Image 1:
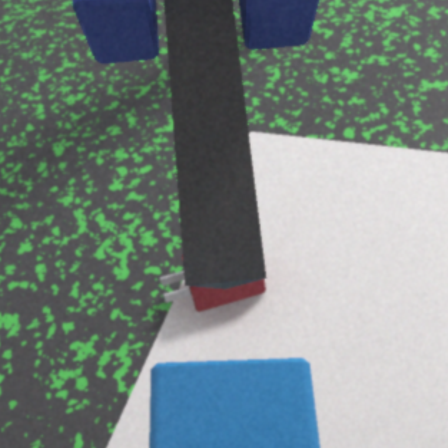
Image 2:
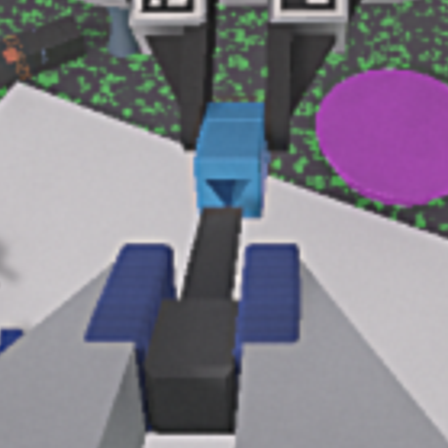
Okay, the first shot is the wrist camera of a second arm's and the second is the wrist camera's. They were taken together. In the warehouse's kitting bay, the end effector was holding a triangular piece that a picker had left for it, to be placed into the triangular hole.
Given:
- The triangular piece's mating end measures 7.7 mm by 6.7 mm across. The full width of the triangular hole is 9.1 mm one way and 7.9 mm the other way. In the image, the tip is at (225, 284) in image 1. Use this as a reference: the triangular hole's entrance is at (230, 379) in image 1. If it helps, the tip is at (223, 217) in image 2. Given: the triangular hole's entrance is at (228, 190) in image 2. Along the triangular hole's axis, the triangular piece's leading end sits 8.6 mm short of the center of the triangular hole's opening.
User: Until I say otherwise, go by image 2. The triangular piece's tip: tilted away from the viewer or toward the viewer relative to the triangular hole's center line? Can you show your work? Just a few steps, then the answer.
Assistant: If it were straight, the triangular piece would be seen about 37° from end-on
It's seen about 23° from end-on
Its back end leans 37 - 23 = 14° toward the viewer, so its tip points away from the viewer
Answer: Away
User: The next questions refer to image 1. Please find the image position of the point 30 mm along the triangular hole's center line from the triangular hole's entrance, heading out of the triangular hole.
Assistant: (216, 106)
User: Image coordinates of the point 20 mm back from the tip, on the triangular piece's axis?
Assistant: (207, 95)
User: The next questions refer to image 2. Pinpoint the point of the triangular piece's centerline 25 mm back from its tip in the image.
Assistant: (212, 278)
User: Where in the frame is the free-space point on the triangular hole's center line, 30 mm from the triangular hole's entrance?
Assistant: (210, 294)
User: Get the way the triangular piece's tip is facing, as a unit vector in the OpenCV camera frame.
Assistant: [0.02, -0.24, 0.97]
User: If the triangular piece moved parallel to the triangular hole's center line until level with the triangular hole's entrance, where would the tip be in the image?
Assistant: (228, 190)
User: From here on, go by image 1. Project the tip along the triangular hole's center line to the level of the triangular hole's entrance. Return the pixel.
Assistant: (230, 379)
